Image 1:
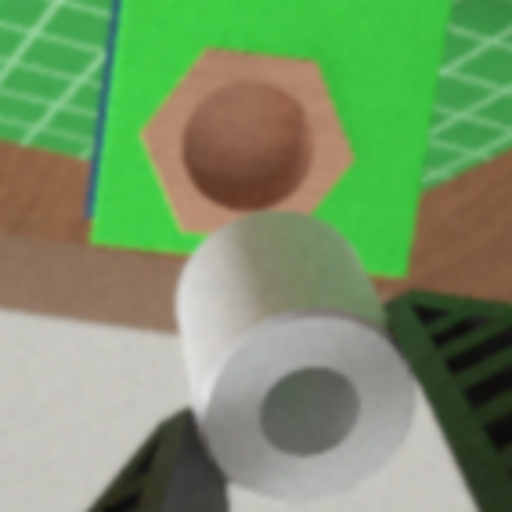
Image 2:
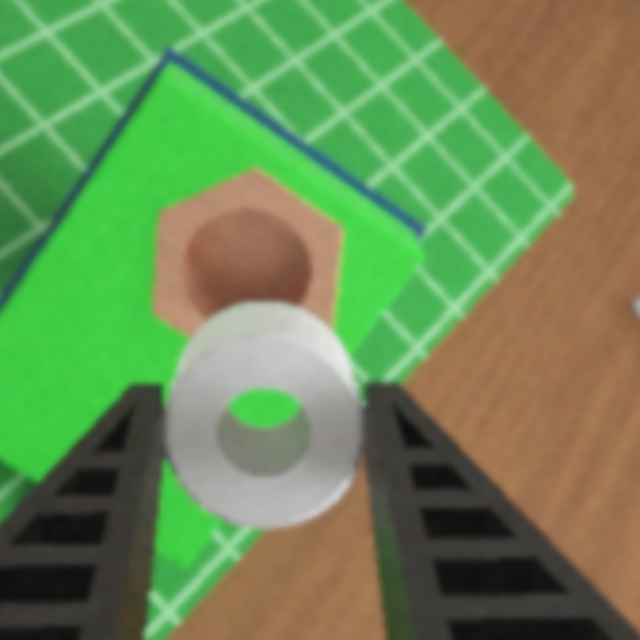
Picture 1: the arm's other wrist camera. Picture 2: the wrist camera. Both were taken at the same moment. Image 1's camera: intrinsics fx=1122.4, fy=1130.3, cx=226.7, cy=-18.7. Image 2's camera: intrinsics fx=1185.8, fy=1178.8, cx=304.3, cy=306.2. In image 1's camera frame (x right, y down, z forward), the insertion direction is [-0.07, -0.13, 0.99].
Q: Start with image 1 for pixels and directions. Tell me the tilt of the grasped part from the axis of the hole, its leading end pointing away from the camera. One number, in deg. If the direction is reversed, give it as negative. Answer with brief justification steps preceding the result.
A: Leading end at [272, 297]
20 mm back along its center line: [296, 370]
If it were straight, that would be at [288, 354]
The difference has a component of 18.5 px further from the camera
At about 6.55 px/mm, that's 18.5 / 6.55 = 2.8 mm
Its rear end leans asin(2.8 / 20) = 8° that way, so its leading end points nearer to the camera
So: -8
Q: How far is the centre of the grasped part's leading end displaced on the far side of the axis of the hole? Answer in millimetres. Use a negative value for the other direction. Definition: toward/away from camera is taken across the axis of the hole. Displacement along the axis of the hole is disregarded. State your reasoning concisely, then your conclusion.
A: Image 1: leading end at [272, 297], hole at [248, 147]
Image 2: leading end at [263, 388], hole at [246, 271]
Let g be the gap along the axis, d the offset away from image 1's camera, and s the offset to the right in image 1
s ≈ -4.1 mm
In image 1 it looks 23.8 mm out along the axis: 0.29 g + 0.96 d + 0.03 s = 23.8
In image 2 it looks 20.2 mm out along the axis: 0.27 g - 0.96 d - 0.11 s = 20.2
Solving: g = 78.0 mm, d = 1.4 mm
So: +1.4
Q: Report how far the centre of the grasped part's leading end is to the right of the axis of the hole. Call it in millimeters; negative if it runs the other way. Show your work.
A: Leading end at [272, 297], hole at [248, 147]
Gap along the axis ≈ 78.4 mm
Pushed straight in, it lands at [233, 158]
Its miss has a component of 17.8 px to the left
Scale that way ≈ 4.34 px/mm
Offset = 17.8 / 4.34 = 4.1 mm
So: -4.1
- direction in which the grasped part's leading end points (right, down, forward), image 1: [-0.13, -0.26, 0.96]
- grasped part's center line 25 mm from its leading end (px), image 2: [264, 425]
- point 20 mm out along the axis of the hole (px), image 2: [245, 296]
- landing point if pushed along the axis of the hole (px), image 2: [264, 269]
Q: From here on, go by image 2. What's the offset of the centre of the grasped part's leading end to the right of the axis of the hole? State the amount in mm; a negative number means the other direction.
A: +4.2
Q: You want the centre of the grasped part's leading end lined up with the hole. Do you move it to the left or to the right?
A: left
